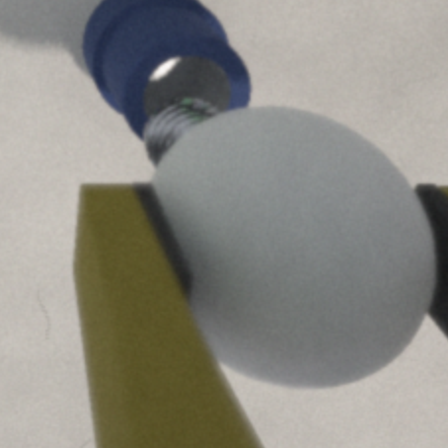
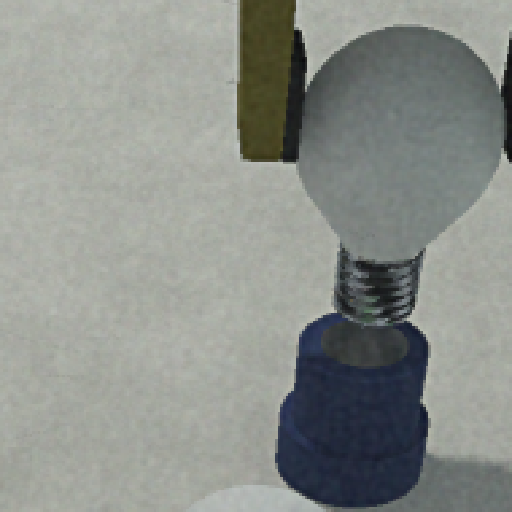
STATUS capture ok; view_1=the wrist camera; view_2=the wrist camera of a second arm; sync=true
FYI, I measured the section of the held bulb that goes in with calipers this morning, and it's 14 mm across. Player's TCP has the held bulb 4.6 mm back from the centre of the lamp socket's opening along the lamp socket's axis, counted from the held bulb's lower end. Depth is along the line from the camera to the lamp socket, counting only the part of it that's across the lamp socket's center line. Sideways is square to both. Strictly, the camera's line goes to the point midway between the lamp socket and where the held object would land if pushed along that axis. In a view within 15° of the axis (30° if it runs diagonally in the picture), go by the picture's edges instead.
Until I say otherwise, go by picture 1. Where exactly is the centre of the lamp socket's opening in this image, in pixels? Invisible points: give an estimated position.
[187, 96]
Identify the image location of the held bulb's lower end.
[184, 136]
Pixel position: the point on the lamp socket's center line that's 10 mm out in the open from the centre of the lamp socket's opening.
[208, 125]
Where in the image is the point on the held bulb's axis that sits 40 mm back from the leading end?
[311, 276]
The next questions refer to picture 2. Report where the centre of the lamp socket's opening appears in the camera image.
[364, 343]
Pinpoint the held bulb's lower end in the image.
[373, 303]
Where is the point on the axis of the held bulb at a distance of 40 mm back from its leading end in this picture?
[404, 89]
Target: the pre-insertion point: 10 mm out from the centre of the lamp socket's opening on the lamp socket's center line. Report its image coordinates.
[371, 291]
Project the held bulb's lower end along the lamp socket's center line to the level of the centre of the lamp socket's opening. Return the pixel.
[370, 327]
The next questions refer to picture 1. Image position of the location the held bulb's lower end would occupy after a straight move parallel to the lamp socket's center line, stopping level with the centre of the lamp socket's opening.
[175, 122]
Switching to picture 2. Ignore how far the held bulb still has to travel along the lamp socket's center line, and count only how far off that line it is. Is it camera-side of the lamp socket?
No.
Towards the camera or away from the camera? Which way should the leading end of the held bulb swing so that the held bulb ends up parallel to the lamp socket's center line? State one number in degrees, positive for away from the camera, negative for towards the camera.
-7
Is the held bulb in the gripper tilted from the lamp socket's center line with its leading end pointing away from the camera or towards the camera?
away
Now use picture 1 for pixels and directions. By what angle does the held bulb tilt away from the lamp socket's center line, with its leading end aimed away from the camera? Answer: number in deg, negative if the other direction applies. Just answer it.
5
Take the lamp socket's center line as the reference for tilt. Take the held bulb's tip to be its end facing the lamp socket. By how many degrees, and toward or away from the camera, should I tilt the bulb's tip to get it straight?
5 degrees, toward the camera.
